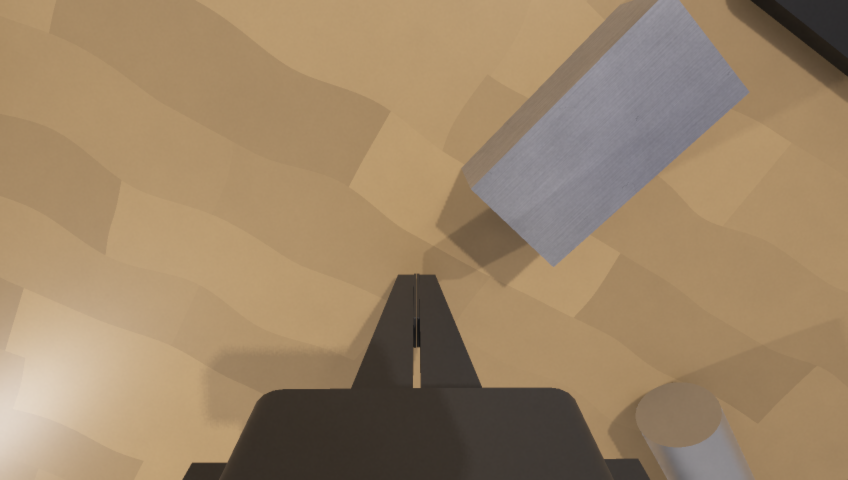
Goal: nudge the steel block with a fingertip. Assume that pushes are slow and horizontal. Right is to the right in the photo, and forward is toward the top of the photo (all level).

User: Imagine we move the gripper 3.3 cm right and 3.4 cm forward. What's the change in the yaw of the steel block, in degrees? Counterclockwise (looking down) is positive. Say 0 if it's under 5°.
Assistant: 0
